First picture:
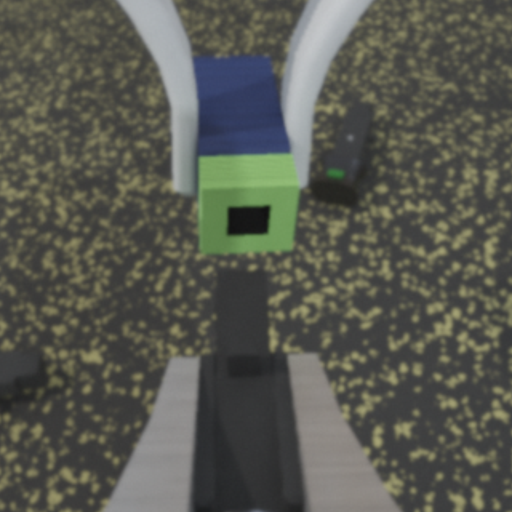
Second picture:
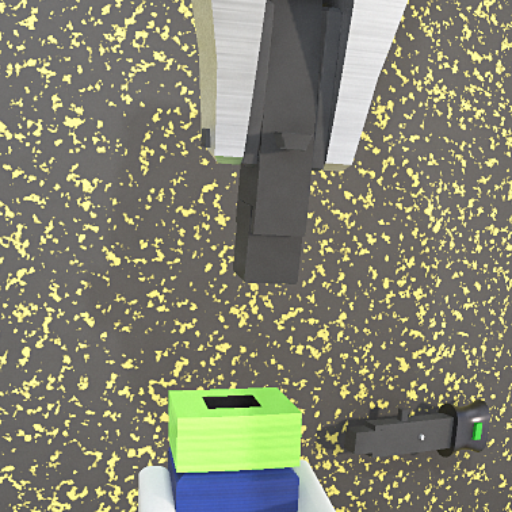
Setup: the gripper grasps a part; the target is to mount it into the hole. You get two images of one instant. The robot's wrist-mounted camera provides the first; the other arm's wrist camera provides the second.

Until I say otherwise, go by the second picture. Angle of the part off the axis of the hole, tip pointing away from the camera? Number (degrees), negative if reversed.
8
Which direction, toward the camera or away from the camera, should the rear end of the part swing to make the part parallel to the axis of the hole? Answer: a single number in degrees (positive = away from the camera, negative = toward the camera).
8
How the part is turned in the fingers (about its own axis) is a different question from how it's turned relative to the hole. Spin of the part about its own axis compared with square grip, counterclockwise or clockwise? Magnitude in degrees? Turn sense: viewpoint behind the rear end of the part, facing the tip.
0 deg
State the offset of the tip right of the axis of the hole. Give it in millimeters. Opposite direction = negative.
4
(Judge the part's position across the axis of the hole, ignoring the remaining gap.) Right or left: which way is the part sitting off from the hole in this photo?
right
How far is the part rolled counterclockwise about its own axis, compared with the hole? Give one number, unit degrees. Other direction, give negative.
3
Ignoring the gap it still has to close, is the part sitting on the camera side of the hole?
Yes
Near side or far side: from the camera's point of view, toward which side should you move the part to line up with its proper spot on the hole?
Far side
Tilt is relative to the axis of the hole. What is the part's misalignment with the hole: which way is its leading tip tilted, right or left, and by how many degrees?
Left, 6 degrees
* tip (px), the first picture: x=241, y=287
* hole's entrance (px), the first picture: x=248, y=220
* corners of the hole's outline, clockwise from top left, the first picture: x=227, y=206, x=271, y=204, x=268, y=234, x=226, y=236
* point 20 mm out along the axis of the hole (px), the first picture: x=264, y=334
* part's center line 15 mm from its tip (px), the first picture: x=244, y=386
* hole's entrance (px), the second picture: x=231, y=401
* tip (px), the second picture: x=264, y=277
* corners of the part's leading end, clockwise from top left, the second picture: x=232, y=271, x=282, y=273, x=297, y=284, x=243, y=282
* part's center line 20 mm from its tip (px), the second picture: x=278, y=112
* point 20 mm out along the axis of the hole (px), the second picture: x=232, y=249
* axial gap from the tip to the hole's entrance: 17 mm
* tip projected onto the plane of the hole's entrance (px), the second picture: x=262, y=411
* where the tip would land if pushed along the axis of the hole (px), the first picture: x=230, y=196
